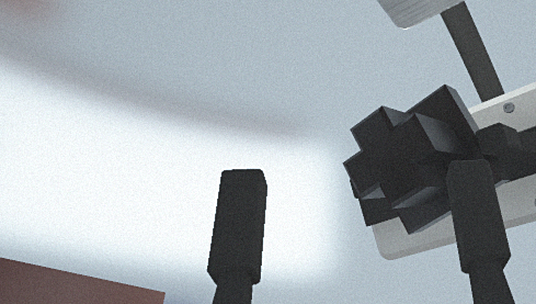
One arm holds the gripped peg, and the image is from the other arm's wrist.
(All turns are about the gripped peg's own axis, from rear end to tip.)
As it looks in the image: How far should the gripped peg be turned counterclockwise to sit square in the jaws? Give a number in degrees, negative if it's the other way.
-13
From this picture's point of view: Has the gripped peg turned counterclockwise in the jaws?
yes
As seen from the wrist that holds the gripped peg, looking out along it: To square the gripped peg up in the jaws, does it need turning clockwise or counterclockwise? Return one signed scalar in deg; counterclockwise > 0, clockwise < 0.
13
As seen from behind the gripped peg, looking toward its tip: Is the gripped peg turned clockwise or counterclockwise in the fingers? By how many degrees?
clockwise, 13°
